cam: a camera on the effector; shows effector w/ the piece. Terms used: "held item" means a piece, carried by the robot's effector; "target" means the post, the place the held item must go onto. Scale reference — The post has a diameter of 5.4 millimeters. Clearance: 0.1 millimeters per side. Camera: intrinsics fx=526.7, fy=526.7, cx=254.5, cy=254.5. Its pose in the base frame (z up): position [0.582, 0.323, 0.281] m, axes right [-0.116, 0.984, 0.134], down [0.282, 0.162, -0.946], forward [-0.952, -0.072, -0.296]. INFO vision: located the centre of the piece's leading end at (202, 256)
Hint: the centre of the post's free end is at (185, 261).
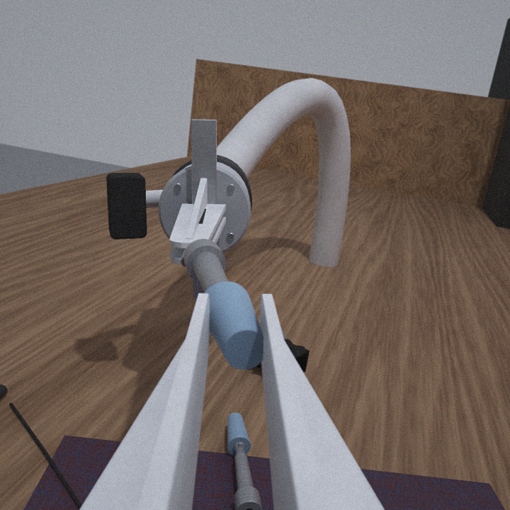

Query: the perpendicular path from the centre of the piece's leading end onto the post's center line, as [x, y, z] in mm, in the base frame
[1.5, -7.3, -6.0]
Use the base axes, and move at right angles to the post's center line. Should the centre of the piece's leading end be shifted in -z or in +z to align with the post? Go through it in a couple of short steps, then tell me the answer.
Move right ≈ -8.1 mm, along [-0.15, 0.98, 0.13]
Move down in the image ≈ 4.9 mm, along [0.06, 0.14, -0.99]
z: -8.1 × 0.13 + 4.9 × -0.99 = -5.9 mm
Final answer: -z
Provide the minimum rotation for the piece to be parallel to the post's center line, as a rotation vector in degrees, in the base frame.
[1, -1, -11]
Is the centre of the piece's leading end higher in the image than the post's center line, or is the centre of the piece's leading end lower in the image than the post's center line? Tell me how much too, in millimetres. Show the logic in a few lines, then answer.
Leading end at (202, 256), post at (185, 261)
Gap along the axis ≈ 12.9 mm
Pushed straight on, it lands at (204, 249)
Its miss has a component of 11.2 px up in the image
Scale that way ≈ 2.26 px/mm
Offset = 11.2 / 2.26 = 5.0 mm
Final answer: 5.0 mm higher
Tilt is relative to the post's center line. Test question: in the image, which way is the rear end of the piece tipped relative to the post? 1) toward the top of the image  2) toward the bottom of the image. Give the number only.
2
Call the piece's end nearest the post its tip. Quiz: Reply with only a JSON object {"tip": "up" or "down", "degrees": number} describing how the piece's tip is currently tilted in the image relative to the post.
{"tip": "up", "degrees": 2}
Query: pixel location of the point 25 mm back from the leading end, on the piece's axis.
(211, 275)
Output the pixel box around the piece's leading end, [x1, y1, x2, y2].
[183, 238, 221, 274]
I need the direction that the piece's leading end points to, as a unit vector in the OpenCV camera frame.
[-0.21, -0.26, 0.94]
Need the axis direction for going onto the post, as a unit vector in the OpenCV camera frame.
[-0.03, -0.23, 0.97]
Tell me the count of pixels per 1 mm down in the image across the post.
2.3
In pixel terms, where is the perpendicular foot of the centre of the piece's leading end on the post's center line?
(182, 268)
